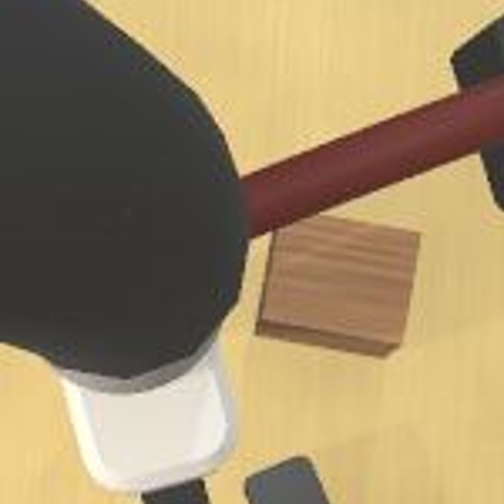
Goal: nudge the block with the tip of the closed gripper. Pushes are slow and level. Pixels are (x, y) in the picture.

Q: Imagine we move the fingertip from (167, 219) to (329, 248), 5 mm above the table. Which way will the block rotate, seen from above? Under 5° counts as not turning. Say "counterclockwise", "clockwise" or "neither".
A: clockwise
